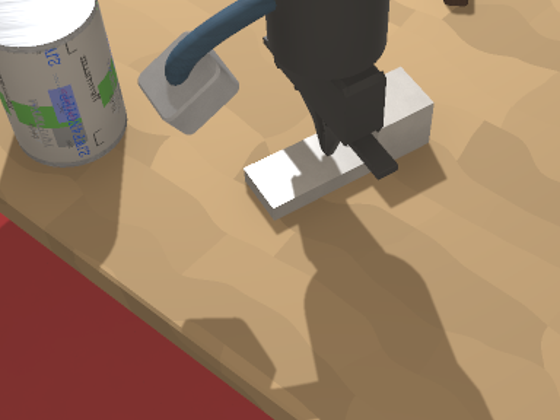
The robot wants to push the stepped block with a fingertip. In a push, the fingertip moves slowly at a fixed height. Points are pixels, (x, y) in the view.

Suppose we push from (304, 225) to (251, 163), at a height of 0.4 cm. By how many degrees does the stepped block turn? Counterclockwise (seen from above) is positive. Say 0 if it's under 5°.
-33
